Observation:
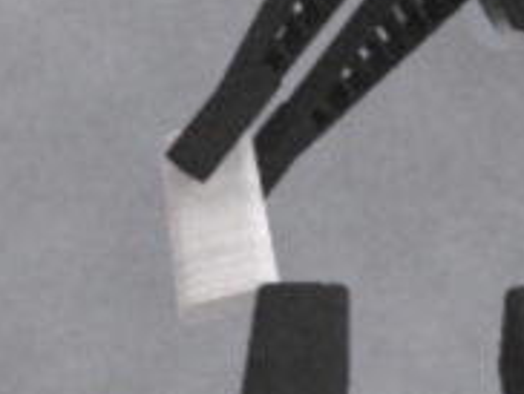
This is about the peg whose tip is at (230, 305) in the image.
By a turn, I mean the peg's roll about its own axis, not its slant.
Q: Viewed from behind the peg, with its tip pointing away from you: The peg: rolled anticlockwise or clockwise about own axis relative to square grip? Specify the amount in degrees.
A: anticlockwise, 18°

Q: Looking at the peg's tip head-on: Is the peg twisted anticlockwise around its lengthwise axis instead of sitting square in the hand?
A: no

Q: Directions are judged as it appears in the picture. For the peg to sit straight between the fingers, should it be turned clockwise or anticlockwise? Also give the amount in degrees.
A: anticlockwise, 18°

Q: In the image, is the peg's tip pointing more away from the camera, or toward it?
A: toward
